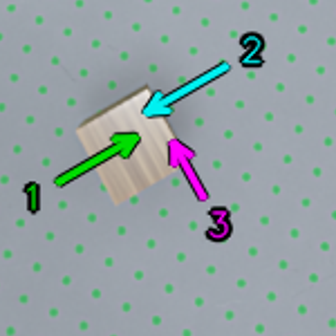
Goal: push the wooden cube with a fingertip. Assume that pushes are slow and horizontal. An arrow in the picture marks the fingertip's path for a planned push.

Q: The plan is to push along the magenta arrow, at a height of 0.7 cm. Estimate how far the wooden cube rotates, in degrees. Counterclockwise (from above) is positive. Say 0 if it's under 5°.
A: 18

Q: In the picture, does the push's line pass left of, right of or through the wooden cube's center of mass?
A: Right of it

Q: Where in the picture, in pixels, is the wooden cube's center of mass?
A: [132, 140]

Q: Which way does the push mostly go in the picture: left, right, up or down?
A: up

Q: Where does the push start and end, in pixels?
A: From [203, 197] to [173, 143]
